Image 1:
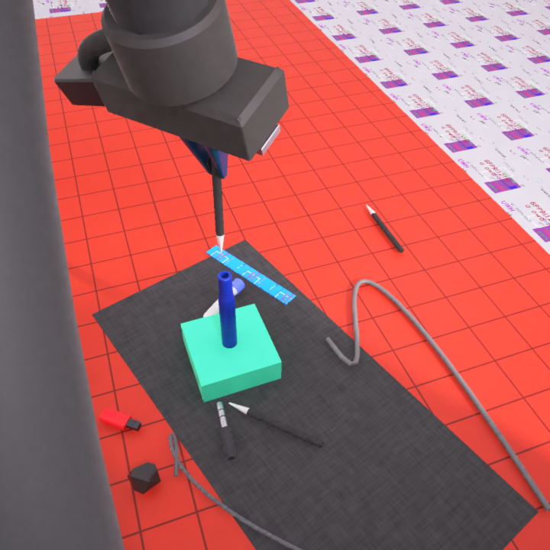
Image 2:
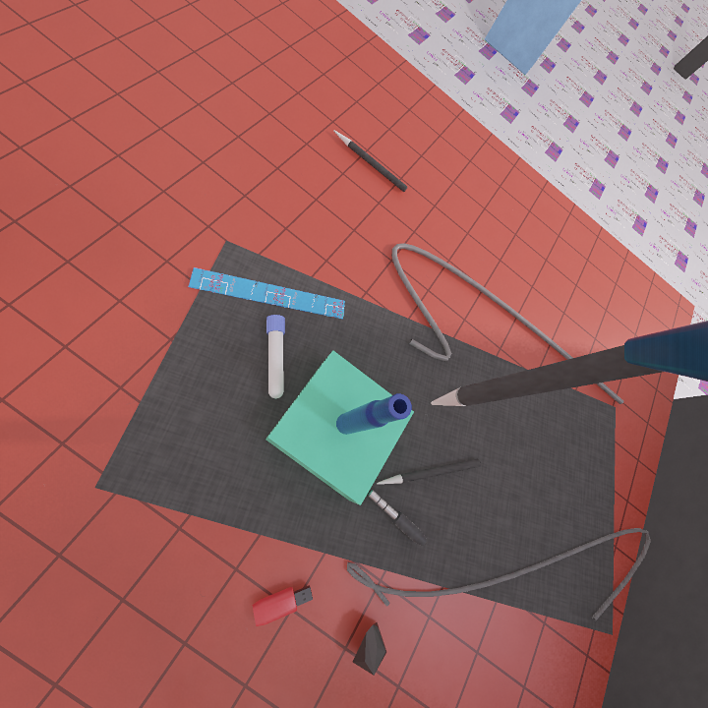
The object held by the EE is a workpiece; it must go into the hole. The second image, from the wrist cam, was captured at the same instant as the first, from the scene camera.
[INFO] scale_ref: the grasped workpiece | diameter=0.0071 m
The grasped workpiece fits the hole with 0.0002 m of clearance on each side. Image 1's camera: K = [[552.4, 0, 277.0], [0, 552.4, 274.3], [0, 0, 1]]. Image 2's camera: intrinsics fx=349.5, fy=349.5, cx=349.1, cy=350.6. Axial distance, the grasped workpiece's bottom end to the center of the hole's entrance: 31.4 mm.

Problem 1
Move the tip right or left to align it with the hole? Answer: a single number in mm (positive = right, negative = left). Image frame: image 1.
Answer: 1.7
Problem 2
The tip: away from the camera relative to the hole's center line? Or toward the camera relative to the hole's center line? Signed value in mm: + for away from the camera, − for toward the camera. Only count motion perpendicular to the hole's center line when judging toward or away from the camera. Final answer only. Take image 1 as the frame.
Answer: -2.4
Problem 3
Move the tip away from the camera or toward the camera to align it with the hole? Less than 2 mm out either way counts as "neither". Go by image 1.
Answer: Away
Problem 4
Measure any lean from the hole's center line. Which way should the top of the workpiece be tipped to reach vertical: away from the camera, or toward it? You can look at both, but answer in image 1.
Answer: away
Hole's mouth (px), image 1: x=224, y=275
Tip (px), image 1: x=221, y=252
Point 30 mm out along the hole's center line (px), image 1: x=222, y=251
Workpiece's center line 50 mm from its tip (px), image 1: x=218, y=208
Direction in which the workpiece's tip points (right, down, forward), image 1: [-0.03, 0.67, 0.74]
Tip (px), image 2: x=432, y=403
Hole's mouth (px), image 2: x=400, y=406
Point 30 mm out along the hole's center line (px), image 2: x=429, y=396
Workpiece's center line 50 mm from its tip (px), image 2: x=524, y=383
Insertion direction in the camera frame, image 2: [-0.28, 0.28, 0.92]
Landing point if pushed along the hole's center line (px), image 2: x=401, y=412
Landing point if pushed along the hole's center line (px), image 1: x=223, y=277
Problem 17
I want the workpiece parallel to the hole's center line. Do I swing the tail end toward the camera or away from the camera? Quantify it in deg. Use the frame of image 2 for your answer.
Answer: Toward, 2 degrees
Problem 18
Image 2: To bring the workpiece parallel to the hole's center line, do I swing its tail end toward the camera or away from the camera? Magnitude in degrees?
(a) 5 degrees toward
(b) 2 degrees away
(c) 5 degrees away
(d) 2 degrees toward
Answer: d
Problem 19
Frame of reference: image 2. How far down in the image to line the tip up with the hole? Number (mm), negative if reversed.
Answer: -2.9
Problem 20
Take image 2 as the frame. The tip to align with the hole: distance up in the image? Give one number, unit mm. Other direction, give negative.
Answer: 2.9
